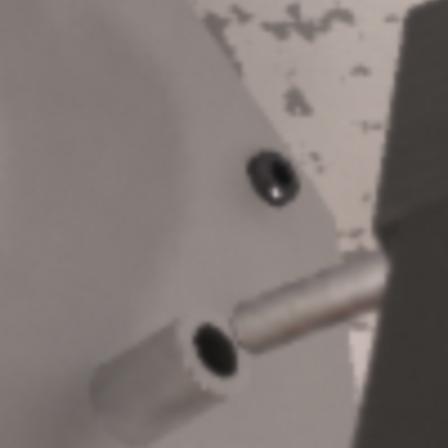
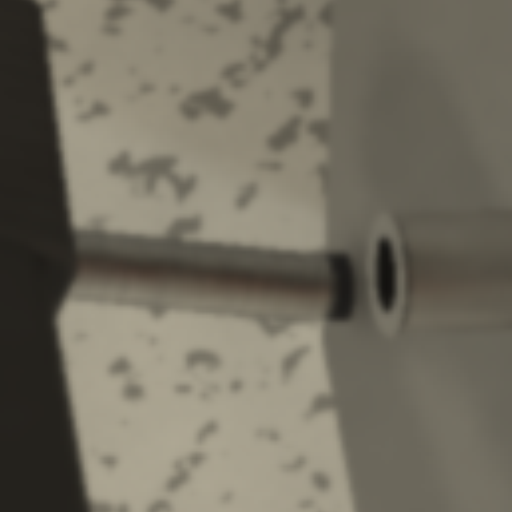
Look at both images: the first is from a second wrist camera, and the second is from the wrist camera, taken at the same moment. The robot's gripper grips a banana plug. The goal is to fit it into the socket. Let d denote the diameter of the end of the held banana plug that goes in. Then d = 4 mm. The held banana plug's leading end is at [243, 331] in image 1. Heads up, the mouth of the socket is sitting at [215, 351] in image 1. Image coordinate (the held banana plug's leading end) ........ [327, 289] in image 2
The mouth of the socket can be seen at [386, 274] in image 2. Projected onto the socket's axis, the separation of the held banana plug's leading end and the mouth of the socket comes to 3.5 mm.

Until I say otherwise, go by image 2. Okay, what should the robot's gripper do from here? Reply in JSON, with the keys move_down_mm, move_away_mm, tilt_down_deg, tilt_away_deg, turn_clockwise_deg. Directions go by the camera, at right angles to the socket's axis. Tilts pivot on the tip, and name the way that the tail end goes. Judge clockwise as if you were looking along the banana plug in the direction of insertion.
{"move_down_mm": -0.7, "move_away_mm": 0.1, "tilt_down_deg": 8, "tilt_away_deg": 6, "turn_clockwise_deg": 0}
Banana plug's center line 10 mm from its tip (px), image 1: [360, 286]
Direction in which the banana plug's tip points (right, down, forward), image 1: [-0.88, 0.34, 0.34]
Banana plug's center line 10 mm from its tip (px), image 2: [156, 272]
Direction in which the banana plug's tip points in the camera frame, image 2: [0.98, 0.10, 0.18]
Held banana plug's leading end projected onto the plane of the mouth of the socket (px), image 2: [387, 287]
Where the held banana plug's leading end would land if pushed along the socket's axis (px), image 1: [209, 352]
